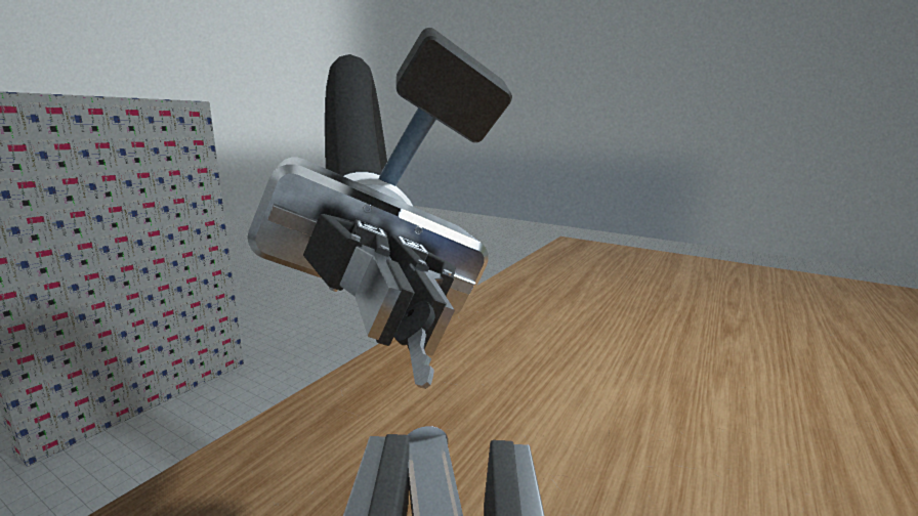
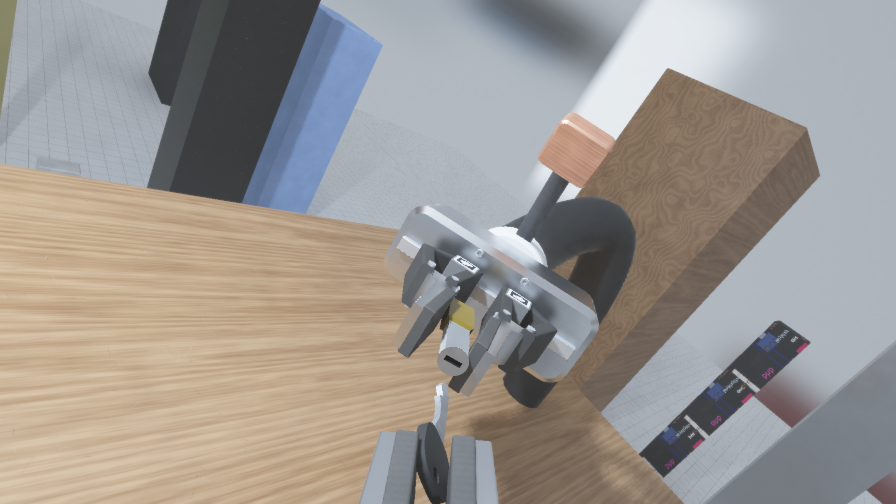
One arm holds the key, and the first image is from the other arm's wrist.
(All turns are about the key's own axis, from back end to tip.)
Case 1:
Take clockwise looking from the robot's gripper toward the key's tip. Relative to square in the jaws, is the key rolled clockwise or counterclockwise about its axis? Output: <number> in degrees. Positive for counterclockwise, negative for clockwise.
25.1
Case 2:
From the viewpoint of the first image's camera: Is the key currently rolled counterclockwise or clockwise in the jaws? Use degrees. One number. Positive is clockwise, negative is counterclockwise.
25.1
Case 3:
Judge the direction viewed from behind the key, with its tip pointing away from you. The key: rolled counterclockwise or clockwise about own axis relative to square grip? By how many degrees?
counterclockwise, 25.1°
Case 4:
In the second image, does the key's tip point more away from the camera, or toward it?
away
